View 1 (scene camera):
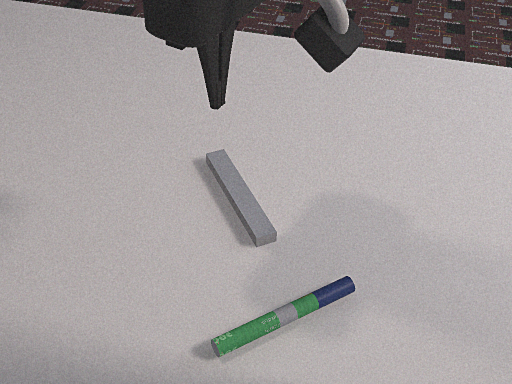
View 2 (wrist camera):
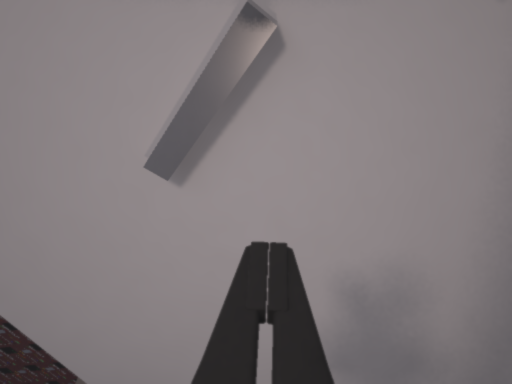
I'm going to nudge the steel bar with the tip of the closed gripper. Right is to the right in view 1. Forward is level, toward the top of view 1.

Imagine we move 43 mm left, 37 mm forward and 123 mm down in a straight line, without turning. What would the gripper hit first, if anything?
Nothing
